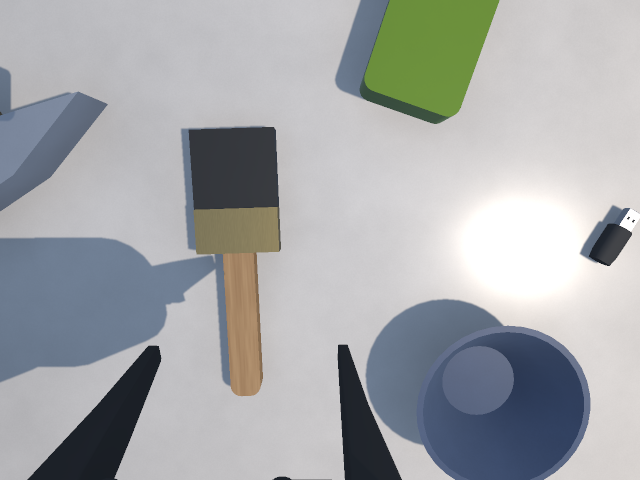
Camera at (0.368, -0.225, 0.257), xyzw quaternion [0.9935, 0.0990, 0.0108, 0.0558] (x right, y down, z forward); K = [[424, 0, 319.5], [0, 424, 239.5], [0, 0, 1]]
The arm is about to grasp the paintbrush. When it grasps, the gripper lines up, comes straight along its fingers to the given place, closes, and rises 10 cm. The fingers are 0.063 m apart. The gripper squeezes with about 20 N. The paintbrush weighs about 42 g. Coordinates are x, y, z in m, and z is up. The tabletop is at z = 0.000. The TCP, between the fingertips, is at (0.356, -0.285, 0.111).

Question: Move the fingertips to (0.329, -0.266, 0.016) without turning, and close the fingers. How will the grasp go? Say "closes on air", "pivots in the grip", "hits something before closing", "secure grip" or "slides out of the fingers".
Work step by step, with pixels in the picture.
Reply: Open fingertips: (179, 249) and (290, 249)
Their height above the table: 0.016 m
Way in: clear.
Between the pads: nothing. They close 0.002 m short of it.
Answer: closes on air

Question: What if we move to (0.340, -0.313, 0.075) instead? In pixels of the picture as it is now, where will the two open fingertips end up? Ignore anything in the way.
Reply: (145, 375) and (287, 374)

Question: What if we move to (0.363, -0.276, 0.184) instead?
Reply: (63, 465) and (409, 462)
